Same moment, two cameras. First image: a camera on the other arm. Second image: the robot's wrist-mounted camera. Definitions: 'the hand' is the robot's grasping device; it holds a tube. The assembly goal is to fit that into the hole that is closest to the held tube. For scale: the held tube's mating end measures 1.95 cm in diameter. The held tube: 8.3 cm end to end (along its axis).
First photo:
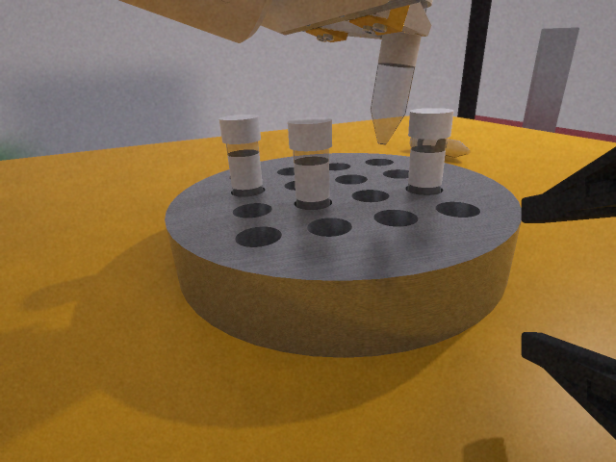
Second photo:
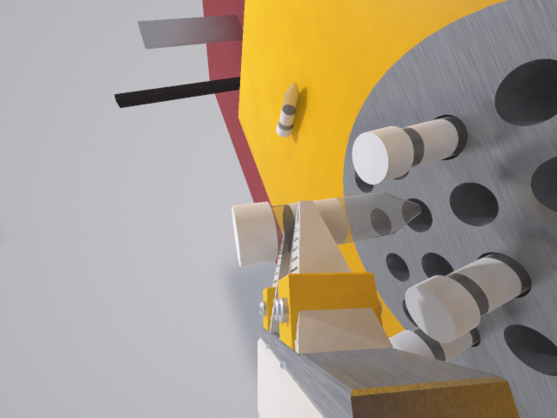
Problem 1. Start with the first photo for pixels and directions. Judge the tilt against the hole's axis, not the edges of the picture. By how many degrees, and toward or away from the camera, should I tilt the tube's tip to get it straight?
5 degrees, away from the camera.

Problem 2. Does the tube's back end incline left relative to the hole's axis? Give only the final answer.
no

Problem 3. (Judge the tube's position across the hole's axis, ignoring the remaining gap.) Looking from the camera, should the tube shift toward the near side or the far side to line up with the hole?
Near side

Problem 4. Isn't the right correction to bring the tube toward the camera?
Yes

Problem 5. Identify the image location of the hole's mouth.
(370, 195)

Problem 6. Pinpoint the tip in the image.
(381, 143)

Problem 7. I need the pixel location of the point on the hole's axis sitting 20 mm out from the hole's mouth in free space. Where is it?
(371, 162)

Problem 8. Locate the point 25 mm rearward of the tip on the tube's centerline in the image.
(390, 97)

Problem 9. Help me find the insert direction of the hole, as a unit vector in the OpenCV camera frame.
[0.05, 0.90, 0.42]

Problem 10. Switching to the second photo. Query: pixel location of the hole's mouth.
(471, 204)

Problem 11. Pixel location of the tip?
(417, 209)

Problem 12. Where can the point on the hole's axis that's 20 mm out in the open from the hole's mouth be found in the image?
(441, 216)

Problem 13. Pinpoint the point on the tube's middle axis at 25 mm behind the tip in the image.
(369, 216)

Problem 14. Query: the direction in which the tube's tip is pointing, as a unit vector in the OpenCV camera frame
[0.97, -0.12, 0.22]

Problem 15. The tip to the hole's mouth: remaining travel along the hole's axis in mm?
29.9 mm

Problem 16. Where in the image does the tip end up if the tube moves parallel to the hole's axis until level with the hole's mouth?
(463, 192)

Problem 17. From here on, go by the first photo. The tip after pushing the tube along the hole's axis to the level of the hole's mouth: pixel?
(379, 193)
